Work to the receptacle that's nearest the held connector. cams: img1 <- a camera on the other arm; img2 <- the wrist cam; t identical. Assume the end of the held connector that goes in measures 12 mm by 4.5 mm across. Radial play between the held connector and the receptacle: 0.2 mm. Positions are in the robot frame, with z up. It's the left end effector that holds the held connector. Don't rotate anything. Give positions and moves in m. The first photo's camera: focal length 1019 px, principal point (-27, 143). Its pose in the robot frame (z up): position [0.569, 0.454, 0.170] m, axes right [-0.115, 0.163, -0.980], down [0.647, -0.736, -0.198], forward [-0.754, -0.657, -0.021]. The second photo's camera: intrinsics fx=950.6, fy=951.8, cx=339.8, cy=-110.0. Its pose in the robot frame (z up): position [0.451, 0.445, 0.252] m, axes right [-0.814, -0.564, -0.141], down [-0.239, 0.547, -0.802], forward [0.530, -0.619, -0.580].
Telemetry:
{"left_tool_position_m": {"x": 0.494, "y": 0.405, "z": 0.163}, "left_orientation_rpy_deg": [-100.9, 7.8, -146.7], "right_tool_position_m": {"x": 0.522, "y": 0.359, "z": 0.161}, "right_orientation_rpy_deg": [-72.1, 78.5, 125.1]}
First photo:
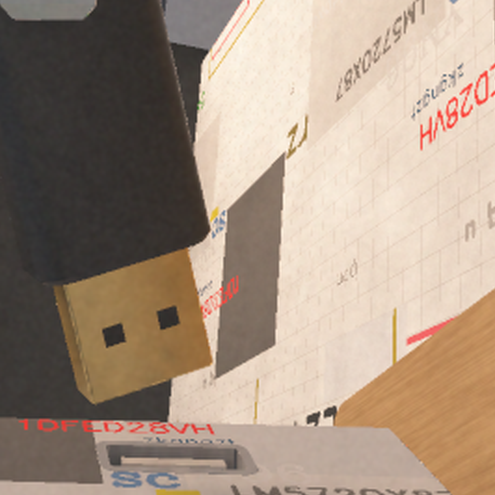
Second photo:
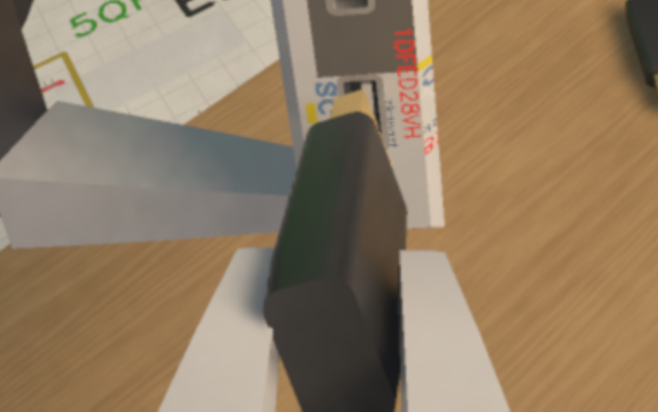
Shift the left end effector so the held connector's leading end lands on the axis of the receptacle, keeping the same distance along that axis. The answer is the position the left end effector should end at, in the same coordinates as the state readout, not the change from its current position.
{"x": 0.494, "y": 0.406, "z": 0.160}
